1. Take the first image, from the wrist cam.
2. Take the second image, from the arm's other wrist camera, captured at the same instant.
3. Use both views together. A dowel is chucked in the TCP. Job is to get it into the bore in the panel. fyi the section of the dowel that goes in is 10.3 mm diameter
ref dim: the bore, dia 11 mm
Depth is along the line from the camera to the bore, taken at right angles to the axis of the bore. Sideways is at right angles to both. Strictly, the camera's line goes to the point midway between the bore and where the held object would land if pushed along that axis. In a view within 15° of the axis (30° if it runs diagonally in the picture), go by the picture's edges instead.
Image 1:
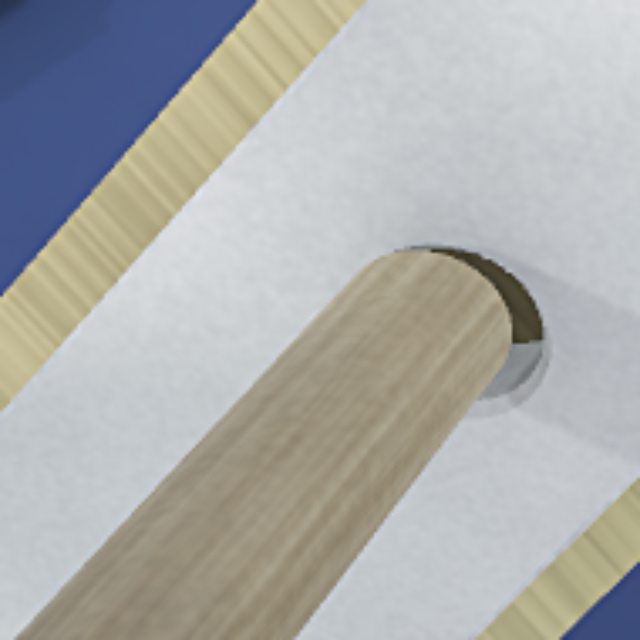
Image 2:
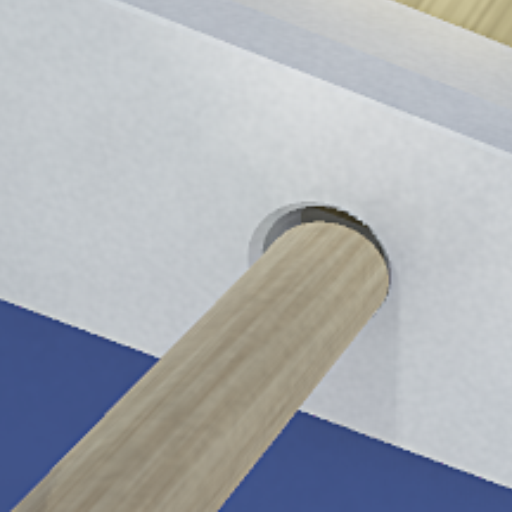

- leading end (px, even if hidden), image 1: (434, 315)
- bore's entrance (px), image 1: (450, 333)
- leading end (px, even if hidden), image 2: (333, 268)
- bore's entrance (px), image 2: (319, 267)
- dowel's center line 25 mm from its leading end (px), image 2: (159, 465)
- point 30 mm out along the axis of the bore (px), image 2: (78, 494)
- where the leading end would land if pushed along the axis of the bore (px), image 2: (341, 260)
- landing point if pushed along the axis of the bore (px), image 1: (445, 302)

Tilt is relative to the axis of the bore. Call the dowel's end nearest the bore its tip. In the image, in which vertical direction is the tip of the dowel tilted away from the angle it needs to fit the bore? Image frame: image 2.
Up

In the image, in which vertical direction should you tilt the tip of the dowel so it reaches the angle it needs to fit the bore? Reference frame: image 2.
Down

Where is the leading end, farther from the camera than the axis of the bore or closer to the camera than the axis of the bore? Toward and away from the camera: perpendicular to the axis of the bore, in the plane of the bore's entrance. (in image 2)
closer
